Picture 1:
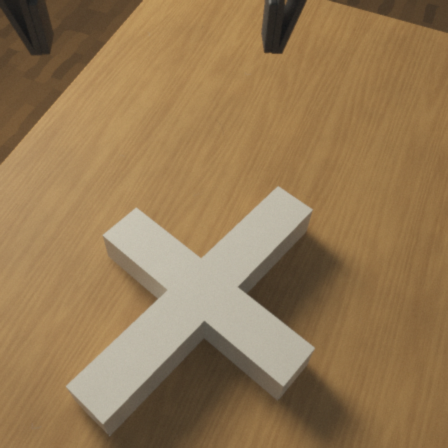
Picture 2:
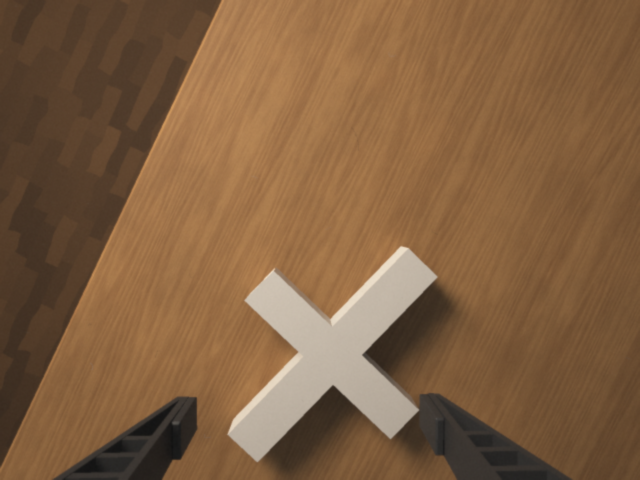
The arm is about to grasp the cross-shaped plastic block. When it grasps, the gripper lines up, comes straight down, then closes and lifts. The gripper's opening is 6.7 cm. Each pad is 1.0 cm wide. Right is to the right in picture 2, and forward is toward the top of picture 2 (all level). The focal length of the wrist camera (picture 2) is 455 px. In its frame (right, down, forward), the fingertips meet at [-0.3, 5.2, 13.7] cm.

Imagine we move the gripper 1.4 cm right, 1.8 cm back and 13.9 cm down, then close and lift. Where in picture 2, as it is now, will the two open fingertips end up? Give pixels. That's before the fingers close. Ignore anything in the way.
[276, 347] and [386, 345]

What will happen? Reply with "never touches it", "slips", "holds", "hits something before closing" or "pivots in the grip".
holds
